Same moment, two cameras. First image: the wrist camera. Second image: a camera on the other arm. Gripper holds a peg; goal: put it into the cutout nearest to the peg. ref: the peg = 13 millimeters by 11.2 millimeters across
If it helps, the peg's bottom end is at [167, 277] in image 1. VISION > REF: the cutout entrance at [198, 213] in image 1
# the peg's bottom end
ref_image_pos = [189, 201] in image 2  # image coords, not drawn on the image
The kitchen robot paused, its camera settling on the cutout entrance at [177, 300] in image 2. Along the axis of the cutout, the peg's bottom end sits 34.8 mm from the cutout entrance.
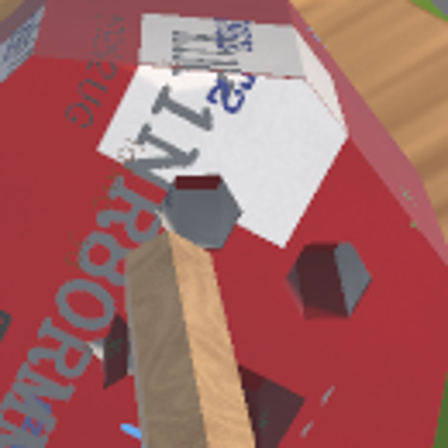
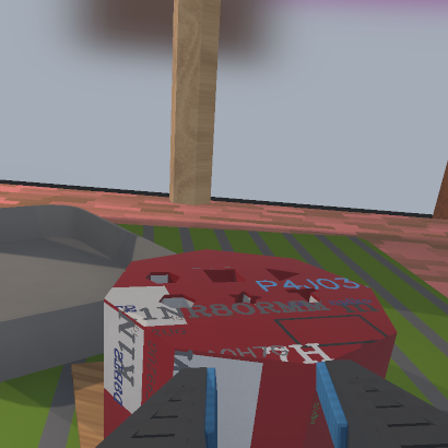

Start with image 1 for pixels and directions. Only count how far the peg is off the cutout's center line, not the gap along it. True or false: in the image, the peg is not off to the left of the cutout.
False
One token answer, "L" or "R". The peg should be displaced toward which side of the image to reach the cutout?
R
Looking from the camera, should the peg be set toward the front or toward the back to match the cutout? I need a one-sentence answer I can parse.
It should be set toward the back.
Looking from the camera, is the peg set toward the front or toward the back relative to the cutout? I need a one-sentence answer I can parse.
It is set toward the front.
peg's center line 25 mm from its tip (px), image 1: [179, 348]
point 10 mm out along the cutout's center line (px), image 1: [199, 234]
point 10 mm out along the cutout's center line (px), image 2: [179, 273]
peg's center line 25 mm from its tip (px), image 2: [192, 112]
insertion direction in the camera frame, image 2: [-0.08, 0.91, 0.40]
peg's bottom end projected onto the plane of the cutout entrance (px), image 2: [182, 306]
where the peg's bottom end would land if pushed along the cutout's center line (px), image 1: [168, 199]
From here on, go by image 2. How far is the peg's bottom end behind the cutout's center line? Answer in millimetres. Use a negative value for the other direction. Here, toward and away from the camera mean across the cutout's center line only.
-4.8
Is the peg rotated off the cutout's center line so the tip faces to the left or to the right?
right
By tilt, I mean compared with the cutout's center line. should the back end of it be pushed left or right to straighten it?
right
